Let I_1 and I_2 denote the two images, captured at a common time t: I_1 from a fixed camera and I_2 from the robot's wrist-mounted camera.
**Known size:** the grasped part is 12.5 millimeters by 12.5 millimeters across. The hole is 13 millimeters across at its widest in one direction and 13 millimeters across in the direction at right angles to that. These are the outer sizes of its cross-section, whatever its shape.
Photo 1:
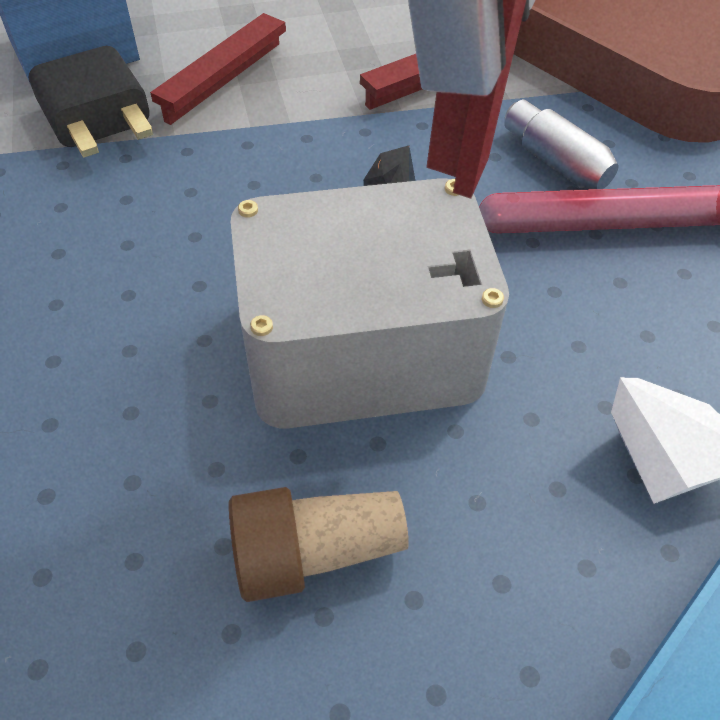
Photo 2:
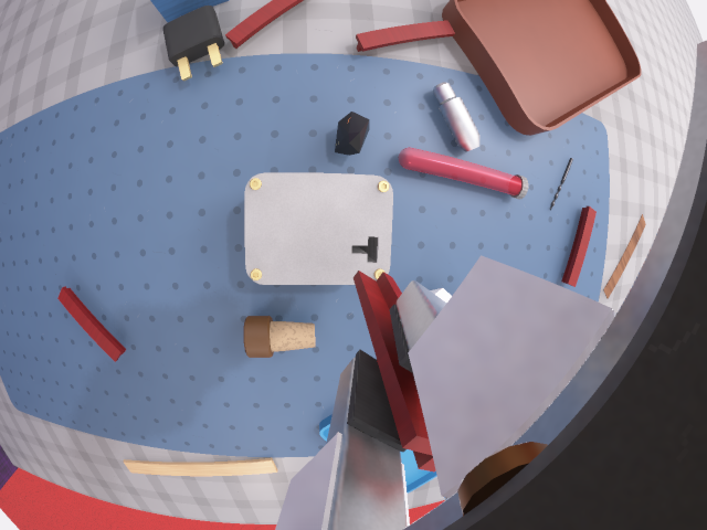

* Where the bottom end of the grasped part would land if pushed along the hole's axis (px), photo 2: (353, 262)
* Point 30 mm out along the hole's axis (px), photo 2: (378, 259)

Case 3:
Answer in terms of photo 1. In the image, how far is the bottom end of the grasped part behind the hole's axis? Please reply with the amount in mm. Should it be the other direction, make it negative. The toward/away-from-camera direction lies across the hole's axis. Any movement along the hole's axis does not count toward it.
-8.2

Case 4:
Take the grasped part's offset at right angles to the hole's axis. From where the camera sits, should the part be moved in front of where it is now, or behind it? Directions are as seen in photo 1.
behind

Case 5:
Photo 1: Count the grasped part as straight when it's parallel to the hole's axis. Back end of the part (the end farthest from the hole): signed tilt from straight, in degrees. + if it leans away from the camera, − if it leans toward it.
-10°

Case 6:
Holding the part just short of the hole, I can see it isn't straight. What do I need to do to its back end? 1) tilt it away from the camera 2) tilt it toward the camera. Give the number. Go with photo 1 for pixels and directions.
1
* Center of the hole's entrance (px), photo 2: (364, 249)

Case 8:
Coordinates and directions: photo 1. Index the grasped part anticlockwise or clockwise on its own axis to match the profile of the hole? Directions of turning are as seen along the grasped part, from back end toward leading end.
Anticlockwise

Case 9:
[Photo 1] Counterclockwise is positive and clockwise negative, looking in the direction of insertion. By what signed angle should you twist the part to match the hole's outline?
+32°
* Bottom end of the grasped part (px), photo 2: (369, 282)
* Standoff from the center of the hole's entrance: 41.8 mm
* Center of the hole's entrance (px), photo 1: (452, 269)
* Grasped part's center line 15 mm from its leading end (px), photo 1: (462, 124)
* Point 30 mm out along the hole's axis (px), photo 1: (465, 187)

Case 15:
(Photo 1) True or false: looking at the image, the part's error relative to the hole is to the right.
False

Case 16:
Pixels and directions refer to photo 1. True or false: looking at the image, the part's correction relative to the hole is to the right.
True
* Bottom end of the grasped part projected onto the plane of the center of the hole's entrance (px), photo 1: (437, 289)
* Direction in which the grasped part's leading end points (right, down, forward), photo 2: [-0.10, -0.38, 0.92]

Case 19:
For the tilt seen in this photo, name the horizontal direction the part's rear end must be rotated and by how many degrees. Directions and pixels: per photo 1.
Left, 2°

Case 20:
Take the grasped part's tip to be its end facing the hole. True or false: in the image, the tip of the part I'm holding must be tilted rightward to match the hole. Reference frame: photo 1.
True
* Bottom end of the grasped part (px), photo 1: (454, 170)
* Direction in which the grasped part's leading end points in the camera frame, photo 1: [-0.01, 0.44, 0.90]
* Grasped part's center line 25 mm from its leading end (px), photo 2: (383, 315)

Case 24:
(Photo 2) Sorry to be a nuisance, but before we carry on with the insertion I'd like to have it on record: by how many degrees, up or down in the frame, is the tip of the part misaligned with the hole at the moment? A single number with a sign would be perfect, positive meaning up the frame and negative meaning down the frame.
+10°
